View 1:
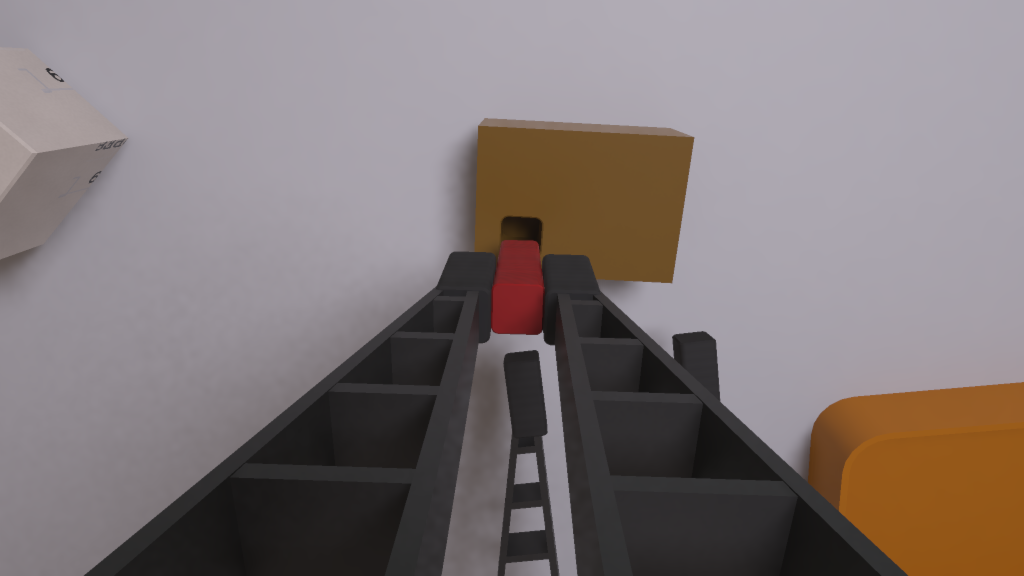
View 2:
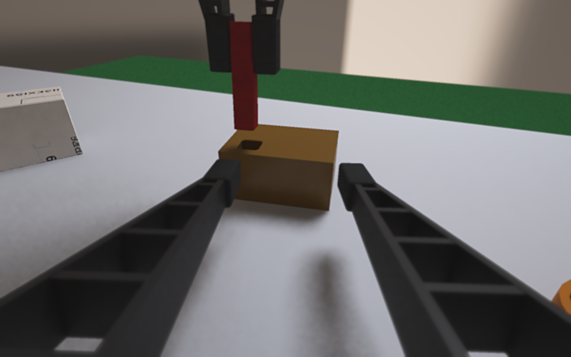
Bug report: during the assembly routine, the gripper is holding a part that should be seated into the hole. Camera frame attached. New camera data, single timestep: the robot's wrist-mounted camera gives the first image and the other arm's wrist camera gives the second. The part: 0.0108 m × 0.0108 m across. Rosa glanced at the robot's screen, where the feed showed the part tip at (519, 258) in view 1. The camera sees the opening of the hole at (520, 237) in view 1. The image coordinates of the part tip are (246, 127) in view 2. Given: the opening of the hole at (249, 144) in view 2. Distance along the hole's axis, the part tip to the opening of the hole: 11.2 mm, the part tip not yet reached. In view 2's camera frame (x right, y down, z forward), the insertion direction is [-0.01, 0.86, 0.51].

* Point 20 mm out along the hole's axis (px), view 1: (520, 257)
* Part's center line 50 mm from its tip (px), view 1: (517, 309)
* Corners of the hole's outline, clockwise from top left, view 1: (501, 216), (542, 218), (539, 258), (499, 256)
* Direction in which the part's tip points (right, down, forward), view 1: [0.02, -0.26, 0.97]
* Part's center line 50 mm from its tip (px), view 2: (243, 22)
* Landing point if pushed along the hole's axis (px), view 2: (247, 146)
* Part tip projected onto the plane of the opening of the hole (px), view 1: (519, 247)

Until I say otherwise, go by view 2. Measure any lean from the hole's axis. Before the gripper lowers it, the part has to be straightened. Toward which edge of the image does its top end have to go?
Left

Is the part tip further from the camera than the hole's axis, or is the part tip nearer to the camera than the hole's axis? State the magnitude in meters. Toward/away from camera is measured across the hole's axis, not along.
Nearer, 0.0030 m

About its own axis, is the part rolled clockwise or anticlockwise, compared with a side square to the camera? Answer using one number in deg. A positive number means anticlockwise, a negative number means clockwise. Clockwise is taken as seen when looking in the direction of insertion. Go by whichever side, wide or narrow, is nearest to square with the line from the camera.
-17

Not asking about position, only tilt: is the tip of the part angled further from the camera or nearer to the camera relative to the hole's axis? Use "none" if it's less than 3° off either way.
Nearer
